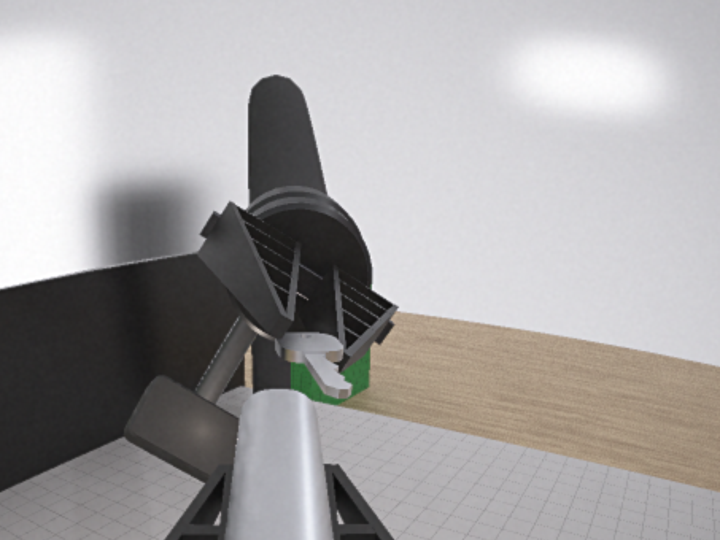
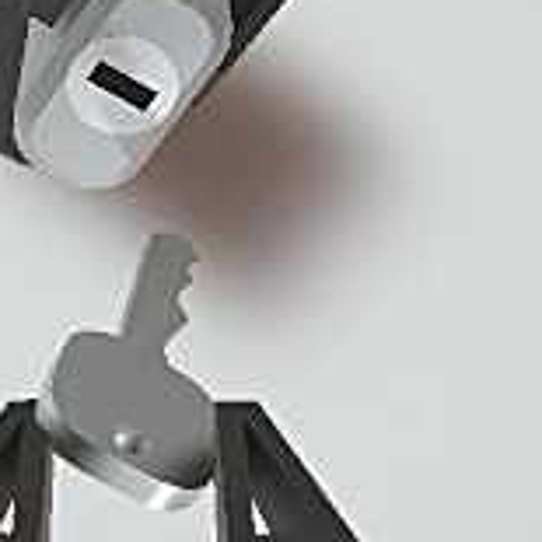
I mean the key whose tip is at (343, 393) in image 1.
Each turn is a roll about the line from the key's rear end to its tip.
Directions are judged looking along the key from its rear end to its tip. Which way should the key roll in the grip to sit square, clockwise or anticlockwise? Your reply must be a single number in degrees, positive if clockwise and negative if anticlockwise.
-29

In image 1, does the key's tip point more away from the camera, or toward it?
Toward

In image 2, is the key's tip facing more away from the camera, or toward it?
Away
